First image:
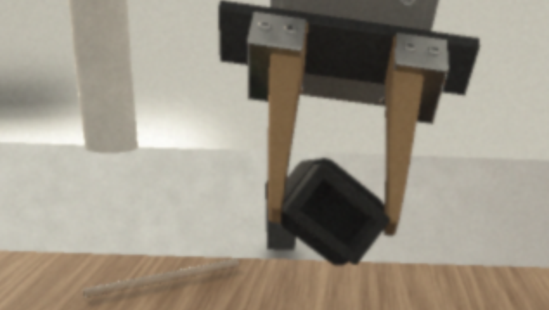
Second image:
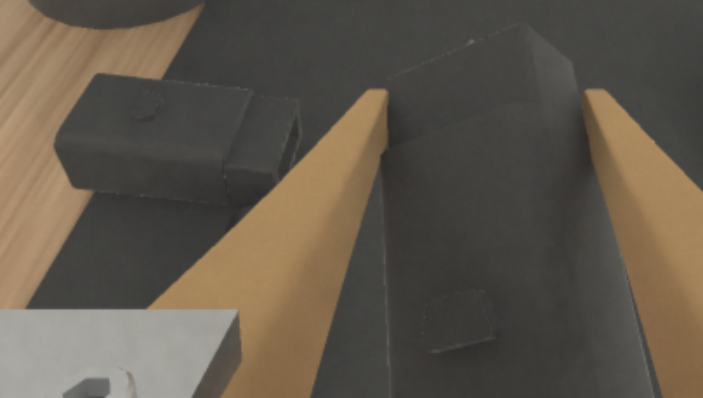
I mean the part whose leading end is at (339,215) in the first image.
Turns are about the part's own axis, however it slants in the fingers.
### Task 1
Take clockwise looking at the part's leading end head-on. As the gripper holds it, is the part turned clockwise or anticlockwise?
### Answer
clockwise

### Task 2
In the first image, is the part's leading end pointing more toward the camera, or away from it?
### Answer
toward

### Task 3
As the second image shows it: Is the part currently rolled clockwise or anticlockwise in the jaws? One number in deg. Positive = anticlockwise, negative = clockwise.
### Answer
31.0
